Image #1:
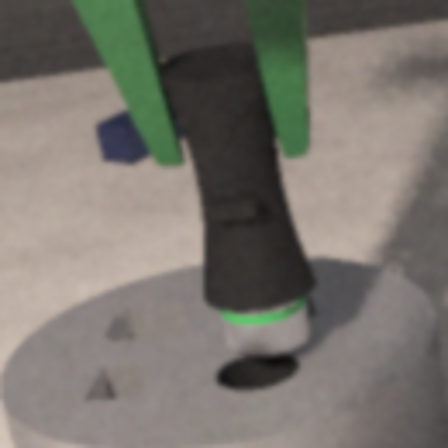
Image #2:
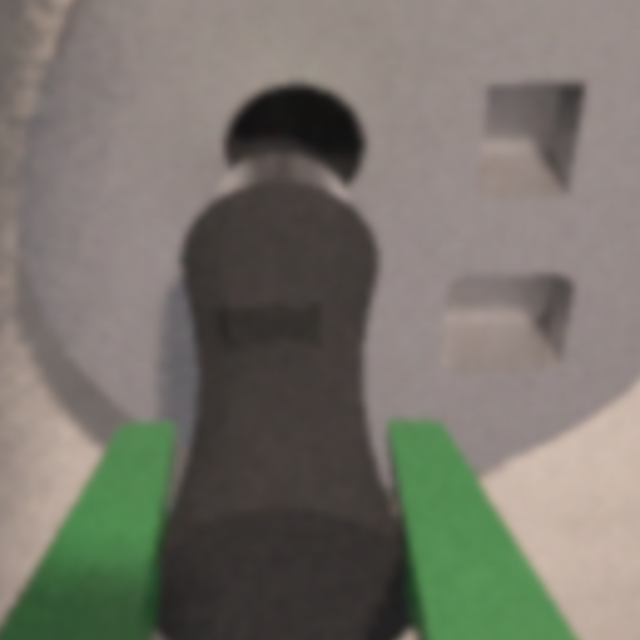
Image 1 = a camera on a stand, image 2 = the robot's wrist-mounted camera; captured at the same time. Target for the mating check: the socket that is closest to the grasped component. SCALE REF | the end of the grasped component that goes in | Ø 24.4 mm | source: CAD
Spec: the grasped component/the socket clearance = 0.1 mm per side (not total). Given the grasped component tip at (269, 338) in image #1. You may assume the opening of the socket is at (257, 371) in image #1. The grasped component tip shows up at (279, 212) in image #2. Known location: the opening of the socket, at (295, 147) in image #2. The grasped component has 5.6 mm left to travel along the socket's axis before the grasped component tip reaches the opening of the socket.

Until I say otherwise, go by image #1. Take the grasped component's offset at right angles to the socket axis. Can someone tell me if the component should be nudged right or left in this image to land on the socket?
It should be nudged left.

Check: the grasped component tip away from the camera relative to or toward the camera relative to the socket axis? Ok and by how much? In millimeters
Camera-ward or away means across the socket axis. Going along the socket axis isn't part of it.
8.5 mm away

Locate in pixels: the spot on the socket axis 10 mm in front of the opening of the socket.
(251, 340)

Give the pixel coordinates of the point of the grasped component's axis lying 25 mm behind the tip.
(254, 260)

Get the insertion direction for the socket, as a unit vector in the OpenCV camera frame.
[0.09, 0.86, 0.50]

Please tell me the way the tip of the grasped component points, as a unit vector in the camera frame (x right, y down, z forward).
[0.09, 0.86, 0.50]

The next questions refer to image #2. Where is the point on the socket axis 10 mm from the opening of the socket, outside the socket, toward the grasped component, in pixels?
(295, 178)

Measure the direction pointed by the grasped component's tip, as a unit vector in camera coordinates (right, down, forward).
[0.00, -0.63, 0.78]

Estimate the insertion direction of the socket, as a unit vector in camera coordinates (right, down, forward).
[0.00, -0.63, 0.78]

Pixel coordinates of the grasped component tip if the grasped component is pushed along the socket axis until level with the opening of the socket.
(278, 194)

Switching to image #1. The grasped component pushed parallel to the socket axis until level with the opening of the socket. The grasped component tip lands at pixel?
(272, 355)
